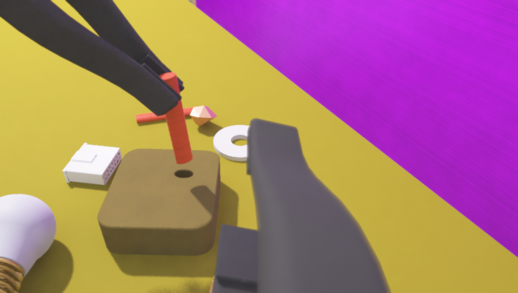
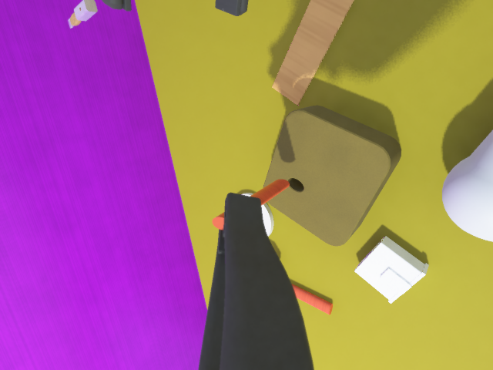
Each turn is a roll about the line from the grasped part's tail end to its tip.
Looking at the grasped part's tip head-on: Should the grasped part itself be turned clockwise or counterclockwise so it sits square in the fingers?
Counterclockwise

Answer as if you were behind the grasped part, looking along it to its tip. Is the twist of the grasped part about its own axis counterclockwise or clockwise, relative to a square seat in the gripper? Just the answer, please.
Counterclockwise

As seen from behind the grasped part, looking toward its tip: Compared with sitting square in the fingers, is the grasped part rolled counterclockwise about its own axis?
Yes

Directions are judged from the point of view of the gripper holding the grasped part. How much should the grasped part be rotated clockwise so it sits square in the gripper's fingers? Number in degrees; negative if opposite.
30
